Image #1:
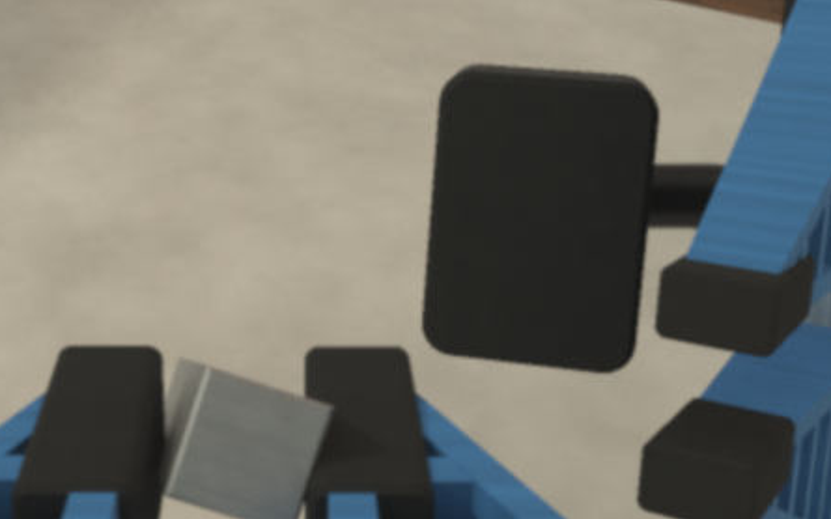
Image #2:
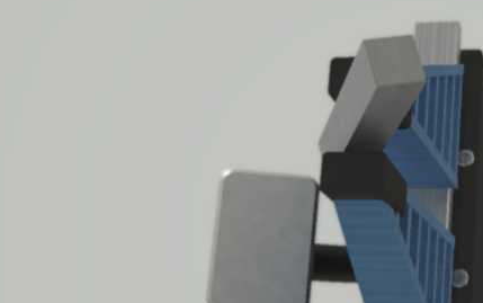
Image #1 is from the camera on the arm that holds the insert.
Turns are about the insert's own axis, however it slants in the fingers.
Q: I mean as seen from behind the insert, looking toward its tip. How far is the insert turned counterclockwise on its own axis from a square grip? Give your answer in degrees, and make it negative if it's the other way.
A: -18
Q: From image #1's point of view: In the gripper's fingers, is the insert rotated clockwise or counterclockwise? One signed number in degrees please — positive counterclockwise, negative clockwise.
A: -18
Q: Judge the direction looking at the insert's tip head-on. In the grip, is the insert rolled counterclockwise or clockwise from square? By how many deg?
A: 18° counterclockwise
